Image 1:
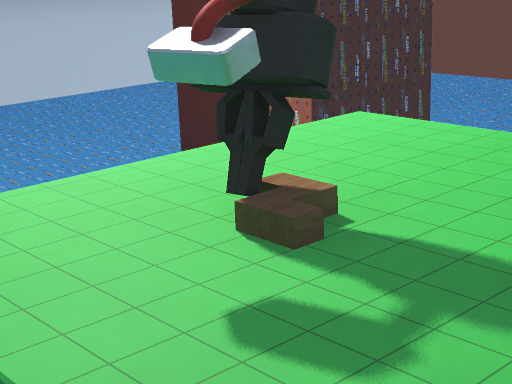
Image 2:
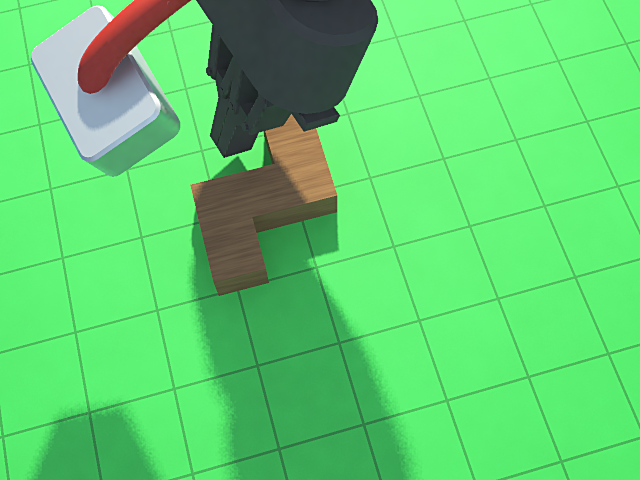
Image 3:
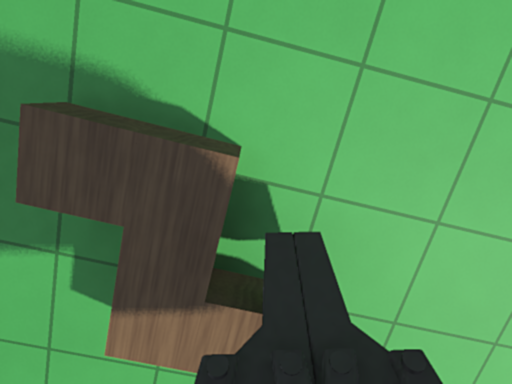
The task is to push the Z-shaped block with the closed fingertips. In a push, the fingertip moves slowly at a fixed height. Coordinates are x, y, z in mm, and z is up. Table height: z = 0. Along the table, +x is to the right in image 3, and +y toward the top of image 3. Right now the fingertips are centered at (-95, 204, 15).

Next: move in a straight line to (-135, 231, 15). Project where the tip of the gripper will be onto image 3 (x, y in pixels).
(163, 174)

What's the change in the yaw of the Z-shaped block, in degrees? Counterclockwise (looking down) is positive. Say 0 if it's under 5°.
26
